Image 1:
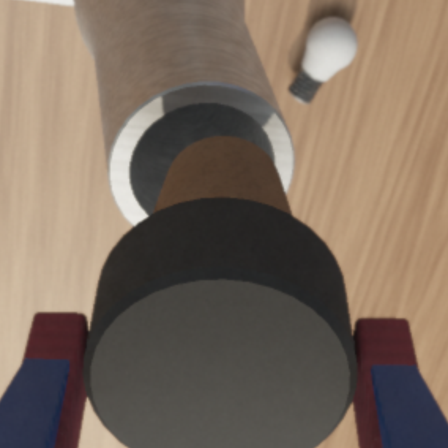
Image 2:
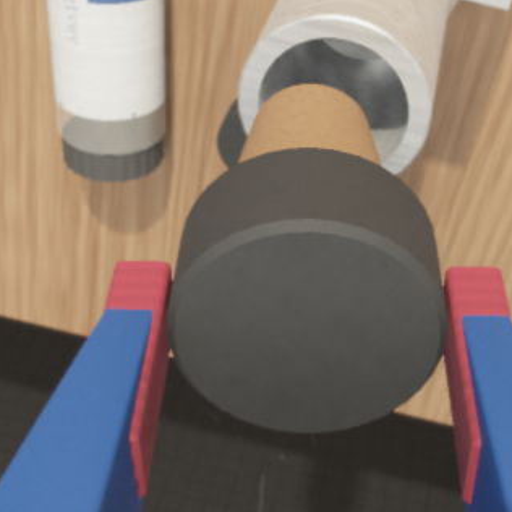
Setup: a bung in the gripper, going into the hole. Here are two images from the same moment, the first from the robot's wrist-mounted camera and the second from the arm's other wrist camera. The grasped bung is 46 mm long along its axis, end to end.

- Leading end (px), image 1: [223, 188]
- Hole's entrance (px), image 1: [202, 171]
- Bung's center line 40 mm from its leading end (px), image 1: [220, 352]
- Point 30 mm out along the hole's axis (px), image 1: [230, 282]
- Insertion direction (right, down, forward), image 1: [-0.14, -0.65, 0.75]
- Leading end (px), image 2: [310, 138]
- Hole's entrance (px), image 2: [332, 110]
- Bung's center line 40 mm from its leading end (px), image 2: [307, 305]
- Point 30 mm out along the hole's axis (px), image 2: [299, 212]
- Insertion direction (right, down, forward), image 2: [0.17, -0.61, 0.78]
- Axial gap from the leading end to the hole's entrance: 7.5 mm
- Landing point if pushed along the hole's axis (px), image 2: [318, 115]
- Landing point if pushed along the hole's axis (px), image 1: [216, 164]

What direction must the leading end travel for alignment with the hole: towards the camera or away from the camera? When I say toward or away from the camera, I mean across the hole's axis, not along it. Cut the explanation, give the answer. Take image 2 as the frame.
Towards

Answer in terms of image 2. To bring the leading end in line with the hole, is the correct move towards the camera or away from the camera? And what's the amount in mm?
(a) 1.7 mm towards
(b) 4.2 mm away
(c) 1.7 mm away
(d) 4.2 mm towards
a

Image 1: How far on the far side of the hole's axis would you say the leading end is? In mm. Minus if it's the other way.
-0.6
